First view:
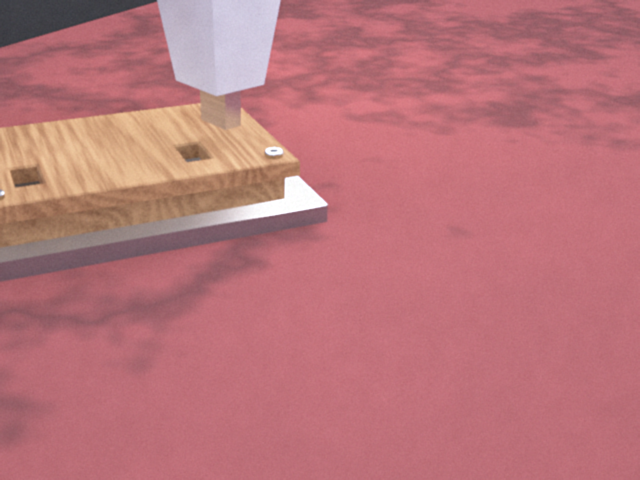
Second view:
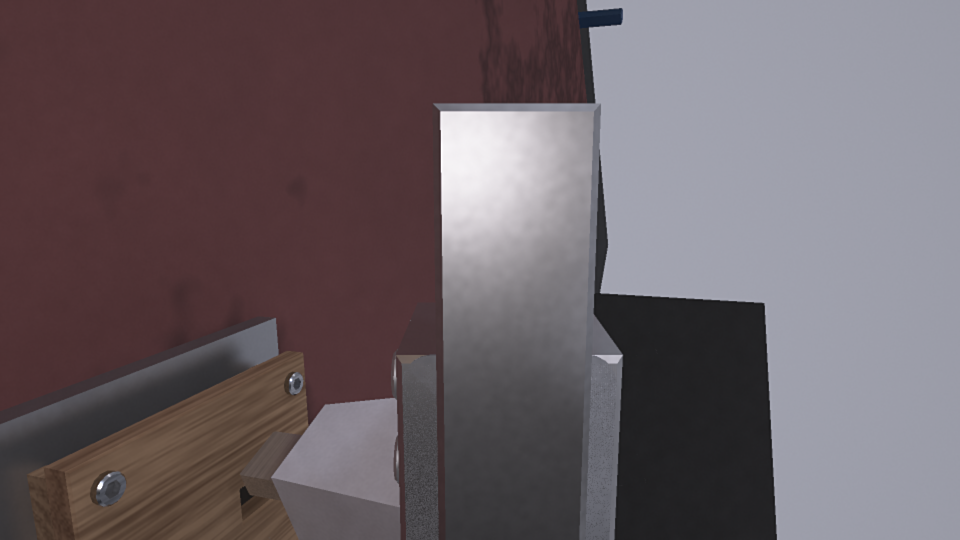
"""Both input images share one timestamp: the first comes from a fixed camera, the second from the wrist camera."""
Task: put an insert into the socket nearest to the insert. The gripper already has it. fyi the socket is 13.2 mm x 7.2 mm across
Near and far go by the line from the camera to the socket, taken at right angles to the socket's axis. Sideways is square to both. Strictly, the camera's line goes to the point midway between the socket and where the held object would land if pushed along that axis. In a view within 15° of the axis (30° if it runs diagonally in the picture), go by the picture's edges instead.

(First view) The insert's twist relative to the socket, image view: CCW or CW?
CCW
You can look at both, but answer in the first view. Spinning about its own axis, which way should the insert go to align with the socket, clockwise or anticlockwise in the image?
It should go clockwise.
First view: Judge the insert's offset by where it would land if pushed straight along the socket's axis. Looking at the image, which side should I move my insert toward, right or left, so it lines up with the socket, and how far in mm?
Left, 8.3 mm
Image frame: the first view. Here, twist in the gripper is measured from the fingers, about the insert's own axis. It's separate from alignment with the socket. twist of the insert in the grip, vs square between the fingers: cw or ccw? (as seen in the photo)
ccw
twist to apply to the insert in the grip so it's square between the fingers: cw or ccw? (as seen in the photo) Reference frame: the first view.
cw
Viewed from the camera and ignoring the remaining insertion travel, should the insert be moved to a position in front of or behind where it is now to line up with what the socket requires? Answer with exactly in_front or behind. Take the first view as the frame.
in_front
